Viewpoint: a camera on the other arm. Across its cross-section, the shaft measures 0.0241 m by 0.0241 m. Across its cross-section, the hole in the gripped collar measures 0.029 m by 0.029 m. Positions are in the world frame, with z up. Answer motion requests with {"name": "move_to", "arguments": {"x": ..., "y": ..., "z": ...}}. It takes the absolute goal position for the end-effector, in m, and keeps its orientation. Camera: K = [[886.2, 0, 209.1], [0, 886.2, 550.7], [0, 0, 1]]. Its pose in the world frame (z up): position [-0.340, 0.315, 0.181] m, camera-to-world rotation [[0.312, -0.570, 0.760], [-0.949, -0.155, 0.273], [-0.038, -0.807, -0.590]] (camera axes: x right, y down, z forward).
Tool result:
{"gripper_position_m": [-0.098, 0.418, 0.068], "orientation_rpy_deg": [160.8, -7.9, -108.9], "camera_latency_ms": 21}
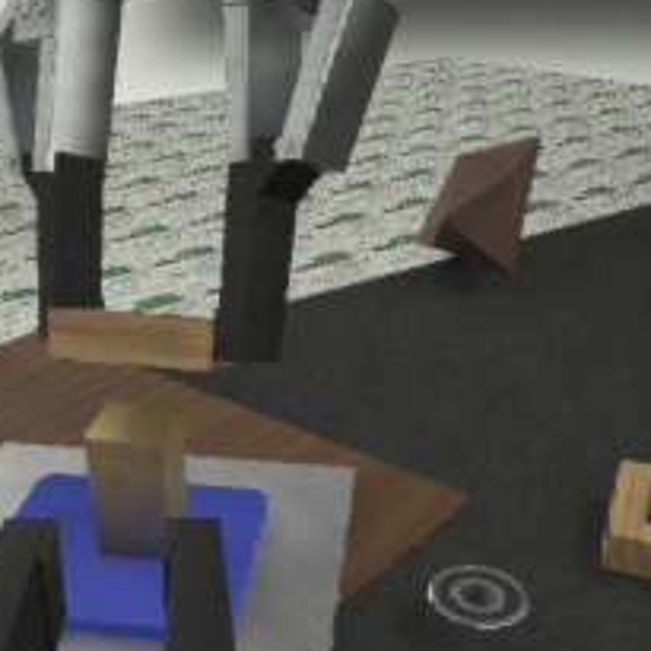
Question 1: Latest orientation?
[160.8, -7.9, -108.9]
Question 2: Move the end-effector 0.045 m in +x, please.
{"name": "move_to", "arguments": {"x": -0.053, "y": 0.418, "z": 0.068}}
